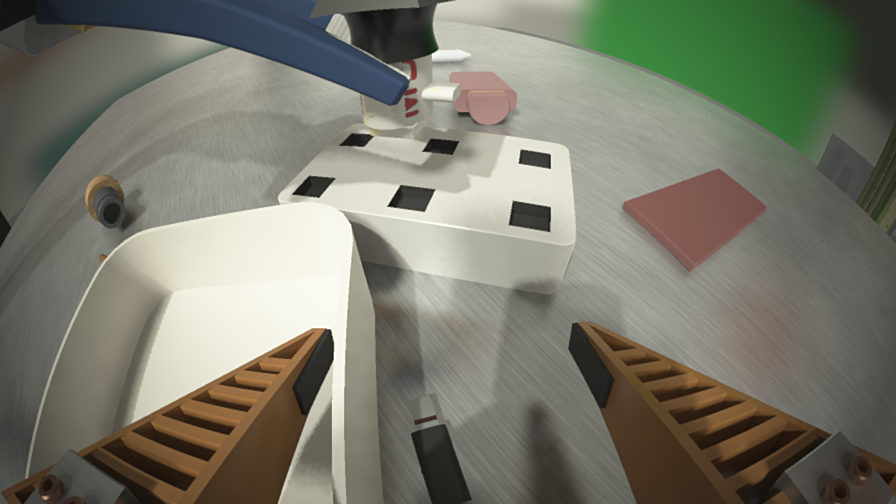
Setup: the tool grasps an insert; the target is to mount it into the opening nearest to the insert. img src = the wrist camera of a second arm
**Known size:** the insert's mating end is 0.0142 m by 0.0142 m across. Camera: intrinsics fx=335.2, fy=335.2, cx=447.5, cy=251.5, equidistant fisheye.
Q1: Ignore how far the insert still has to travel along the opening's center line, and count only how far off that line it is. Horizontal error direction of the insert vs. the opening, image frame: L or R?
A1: L

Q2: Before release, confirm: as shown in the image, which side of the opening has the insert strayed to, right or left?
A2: Left

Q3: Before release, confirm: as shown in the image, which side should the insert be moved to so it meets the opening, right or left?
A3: Right

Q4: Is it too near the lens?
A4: Yes

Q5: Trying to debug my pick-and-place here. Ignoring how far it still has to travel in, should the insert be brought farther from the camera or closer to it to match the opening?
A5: Farther

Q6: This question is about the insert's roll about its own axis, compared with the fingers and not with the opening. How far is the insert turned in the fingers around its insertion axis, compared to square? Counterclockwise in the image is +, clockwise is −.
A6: -18°

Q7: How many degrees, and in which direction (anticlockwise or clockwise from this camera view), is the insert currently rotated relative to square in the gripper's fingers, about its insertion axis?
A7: 18°, clockwise
